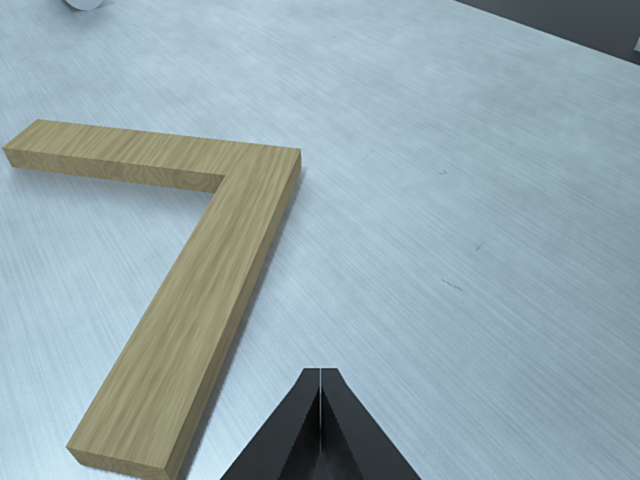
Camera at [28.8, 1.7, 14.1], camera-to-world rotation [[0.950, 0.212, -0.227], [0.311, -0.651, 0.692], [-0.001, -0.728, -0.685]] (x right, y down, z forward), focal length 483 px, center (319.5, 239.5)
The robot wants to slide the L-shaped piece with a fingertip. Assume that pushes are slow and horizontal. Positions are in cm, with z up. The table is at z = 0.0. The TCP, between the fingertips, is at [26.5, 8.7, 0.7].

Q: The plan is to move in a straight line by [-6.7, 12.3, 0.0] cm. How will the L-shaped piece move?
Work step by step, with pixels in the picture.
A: The push goes from [320, 397] to [270, 147].
In the picture, it goes mostly up.
The center of mass is at [174, 210].
The push's line passes right of the center of mass.
Pushing up, right of the center of mass, turns it counterclockwise.
Answer: It slides, and turns counterclockwise by about 10° (seen from above).

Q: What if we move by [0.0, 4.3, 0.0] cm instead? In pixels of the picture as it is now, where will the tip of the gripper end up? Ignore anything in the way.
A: [357, 292]

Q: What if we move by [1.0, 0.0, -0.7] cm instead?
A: [352, 418]
